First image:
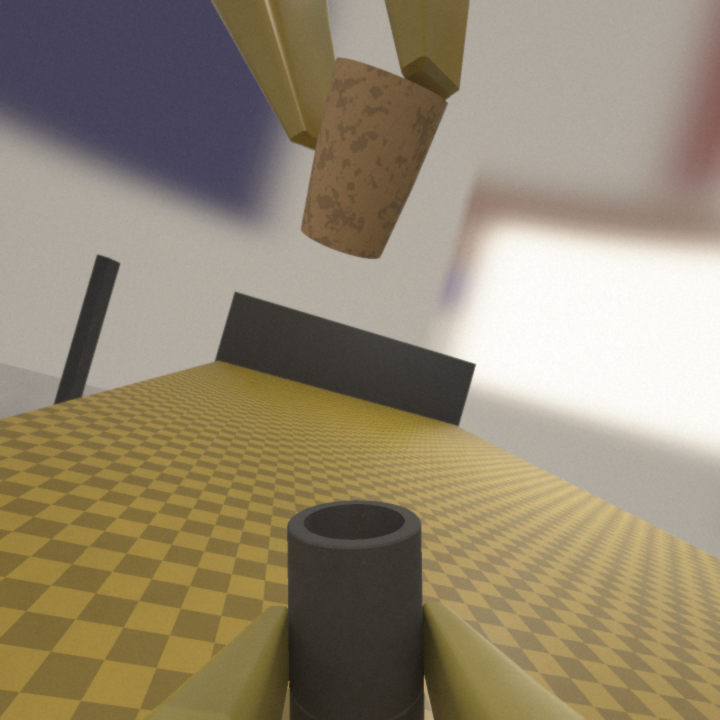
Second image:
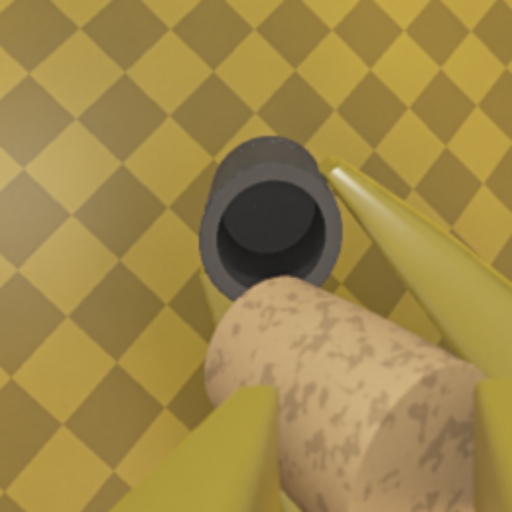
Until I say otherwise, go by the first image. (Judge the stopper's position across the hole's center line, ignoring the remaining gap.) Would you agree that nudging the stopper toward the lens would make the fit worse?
No

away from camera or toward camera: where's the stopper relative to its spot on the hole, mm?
away from camera, 0.7 mm

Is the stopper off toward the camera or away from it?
away

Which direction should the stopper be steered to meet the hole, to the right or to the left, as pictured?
It should be steered to the right.

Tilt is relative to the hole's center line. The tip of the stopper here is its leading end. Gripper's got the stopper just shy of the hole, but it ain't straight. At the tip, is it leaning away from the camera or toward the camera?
Away

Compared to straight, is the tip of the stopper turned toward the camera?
No

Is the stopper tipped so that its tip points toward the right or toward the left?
Its tip points toward the left.

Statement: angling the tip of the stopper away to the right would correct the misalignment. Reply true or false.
true
